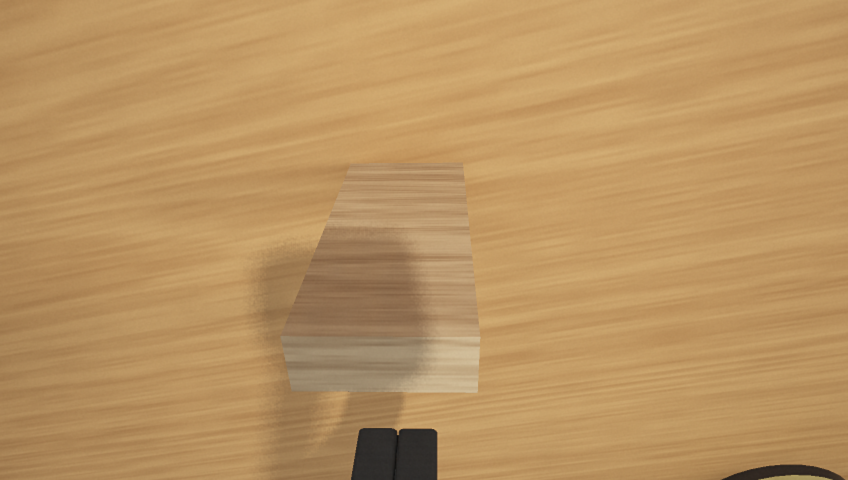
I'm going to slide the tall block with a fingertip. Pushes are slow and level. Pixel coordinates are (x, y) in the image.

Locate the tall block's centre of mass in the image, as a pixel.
(398, 249)
